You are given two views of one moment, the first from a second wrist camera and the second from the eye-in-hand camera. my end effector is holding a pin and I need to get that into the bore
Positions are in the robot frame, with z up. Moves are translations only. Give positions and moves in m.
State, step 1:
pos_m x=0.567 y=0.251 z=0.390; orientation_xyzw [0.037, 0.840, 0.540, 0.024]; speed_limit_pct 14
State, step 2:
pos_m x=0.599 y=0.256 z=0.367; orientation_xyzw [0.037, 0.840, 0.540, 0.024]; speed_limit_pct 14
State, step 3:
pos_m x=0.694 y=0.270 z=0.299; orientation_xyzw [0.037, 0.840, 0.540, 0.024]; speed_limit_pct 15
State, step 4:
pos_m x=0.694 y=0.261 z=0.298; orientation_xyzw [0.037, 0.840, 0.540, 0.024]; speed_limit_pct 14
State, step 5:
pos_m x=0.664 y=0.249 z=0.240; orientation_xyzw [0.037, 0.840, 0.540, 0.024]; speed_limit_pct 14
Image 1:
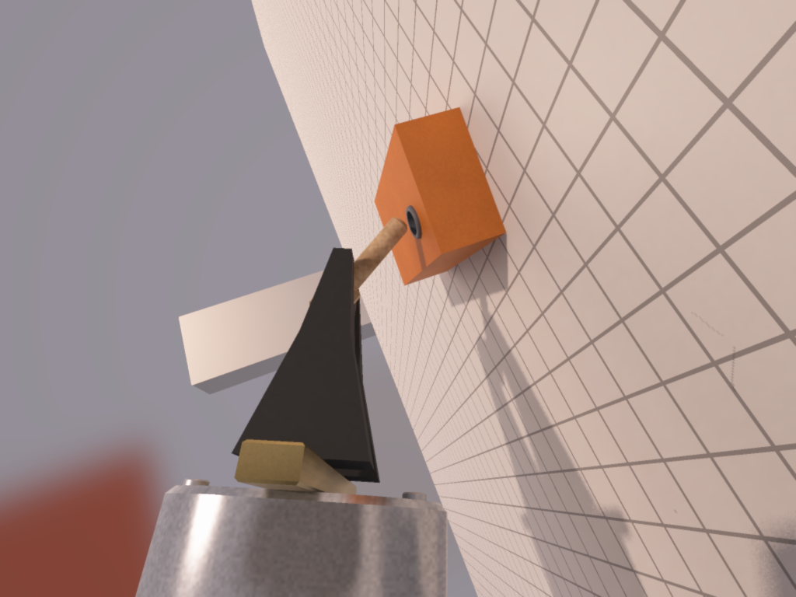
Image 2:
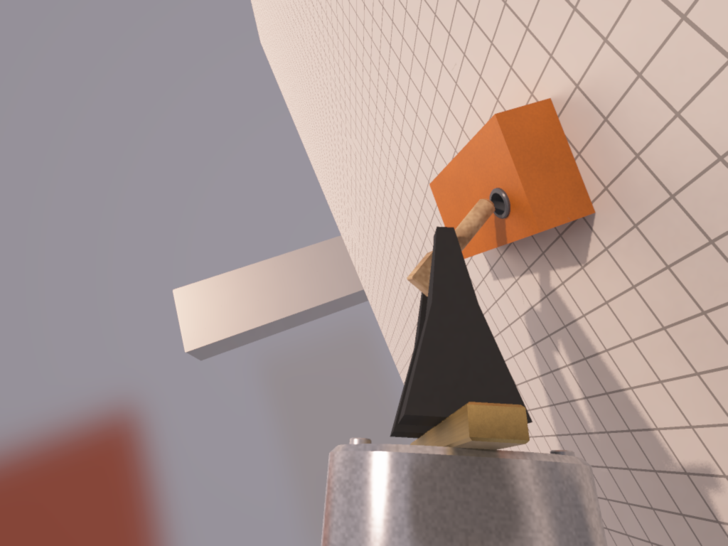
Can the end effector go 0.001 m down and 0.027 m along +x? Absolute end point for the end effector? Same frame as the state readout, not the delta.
x=0.691 y=0.249 z=0.239

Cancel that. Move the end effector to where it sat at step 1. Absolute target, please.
x=0.567 y=0.251 z=0.390
